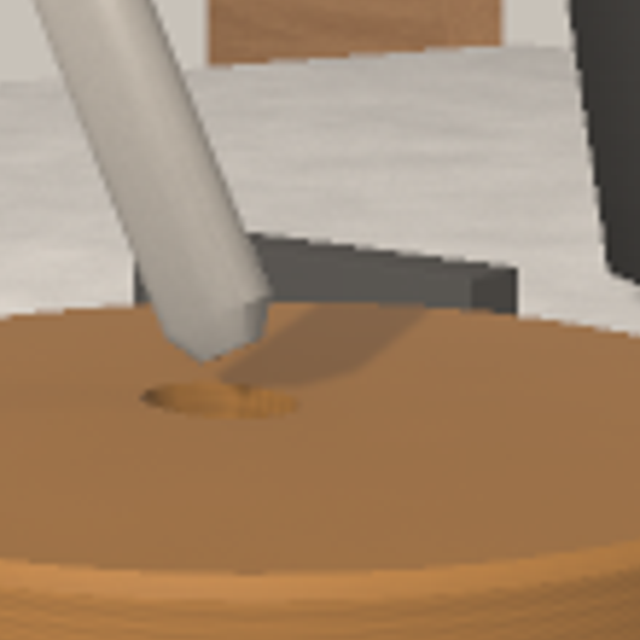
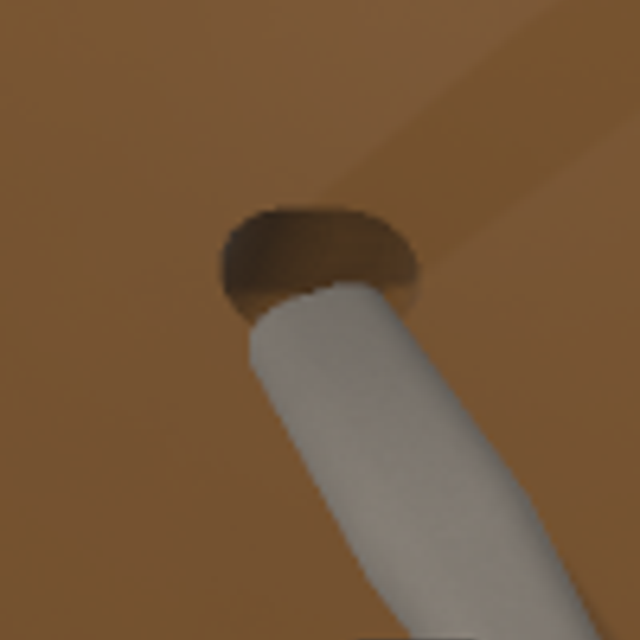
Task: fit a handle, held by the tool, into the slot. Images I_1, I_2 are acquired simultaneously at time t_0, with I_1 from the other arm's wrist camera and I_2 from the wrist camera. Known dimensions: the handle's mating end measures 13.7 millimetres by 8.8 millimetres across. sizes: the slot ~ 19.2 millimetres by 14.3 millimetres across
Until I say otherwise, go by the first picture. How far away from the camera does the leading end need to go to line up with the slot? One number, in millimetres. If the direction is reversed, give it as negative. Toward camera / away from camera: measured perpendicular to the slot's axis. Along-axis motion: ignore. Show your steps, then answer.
The first picture: leading end at [231, 350], slot at [220, 400]
The second picture: leading end at [310, 320], slot at [319, 275]
Let g be the gap along the axis, d the offset away from the first picture's camera, and s the offset to the right in the first picture
s ≈ 1.3 mm
In the first picture it looks 5.4 mm out along the axis: 0.97 g + 0.23 d = 5.4
In the second picture it looks 0.7 mm across the axis (right is positive): 0.92 d - 0.38 s = 0.7
Solving: g = 5.3 mm, d = 1.3 mm
=> -1.3
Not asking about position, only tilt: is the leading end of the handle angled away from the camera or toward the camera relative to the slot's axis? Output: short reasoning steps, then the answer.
If it were straight, the handle would be seen about 78° from end-on
It's seen about 92° from end-on
Its back end leans 92 - 78 = 14° away from the camera, so its leading end points toward the camera
=> Toward
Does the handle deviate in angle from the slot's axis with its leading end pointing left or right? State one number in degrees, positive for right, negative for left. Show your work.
Leading end at [231, 350]
30 mm back along its center line: [131, 100]
If it were straight, that would be at [228, 80]
The difference has a component of 97.9 px left
At about 9.05 px/mm, that's 97.9 / 9.05 = 10.8 mm
Its back end leans asin(10.8 / 30) = 21° that way, so its leading end points right
=> 21
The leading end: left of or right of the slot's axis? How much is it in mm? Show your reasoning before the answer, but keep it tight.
Leading end at [231, 350], slot at [220, 400]
Gap along the axis ≈ 5.3 mm
Pushed straight in, it lands at [232, 397]
Its miss has a component of 11.7 px right
Scale that way ≈ 9.08 px/mm
Offset = 11.7 / 9.08 = 1.3 mm
=> Right, 1.3 mm
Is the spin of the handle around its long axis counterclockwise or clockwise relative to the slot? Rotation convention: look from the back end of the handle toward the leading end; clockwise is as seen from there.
Counterclockwise
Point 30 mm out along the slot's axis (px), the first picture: [217, 129]
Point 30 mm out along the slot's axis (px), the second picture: [256, 452]
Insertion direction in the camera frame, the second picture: [0.10, -0.65, 0.76]
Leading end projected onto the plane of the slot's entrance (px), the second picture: [320, 292]
